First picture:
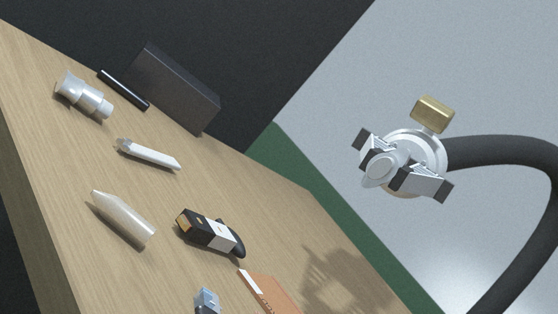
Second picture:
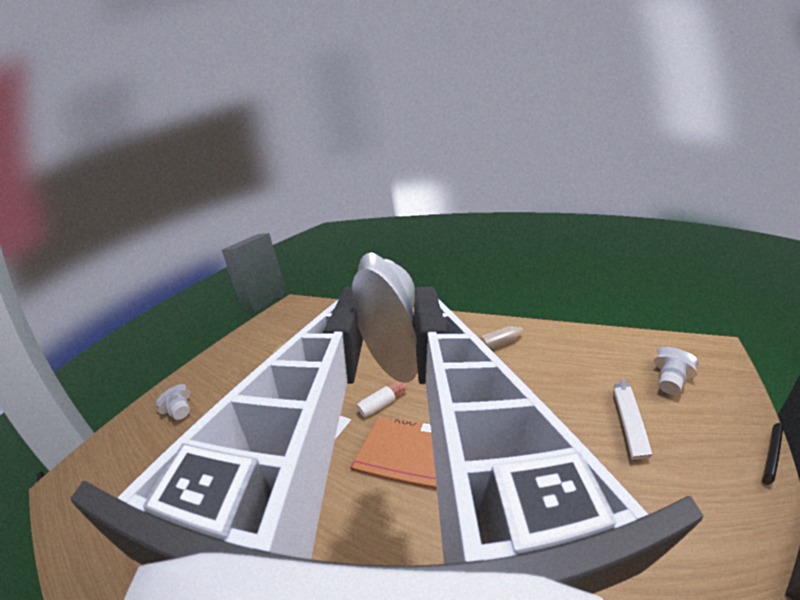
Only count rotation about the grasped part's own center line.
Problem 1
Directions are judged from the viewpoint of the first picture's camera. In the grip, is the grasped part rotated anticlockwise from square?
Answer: No
